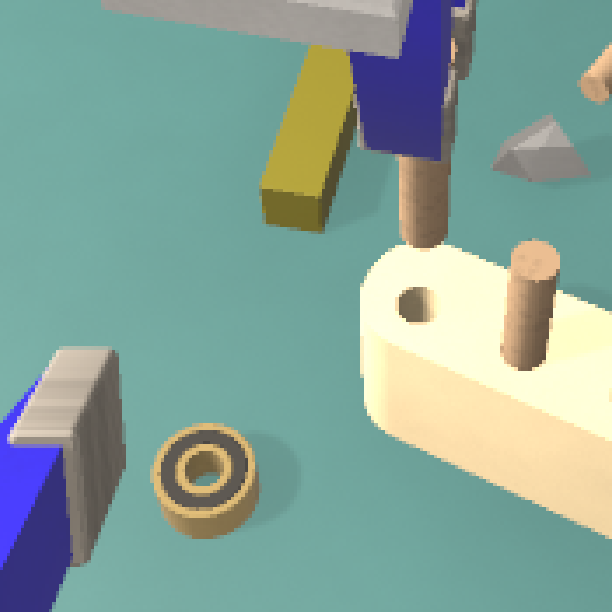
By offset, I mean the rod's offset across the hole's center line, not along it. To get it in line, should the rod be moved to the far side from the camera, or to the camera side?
To the far side from the camera, 1 mm.

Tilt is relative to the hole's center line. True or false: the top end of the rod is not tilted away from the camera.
True

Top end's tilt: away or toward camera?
toward
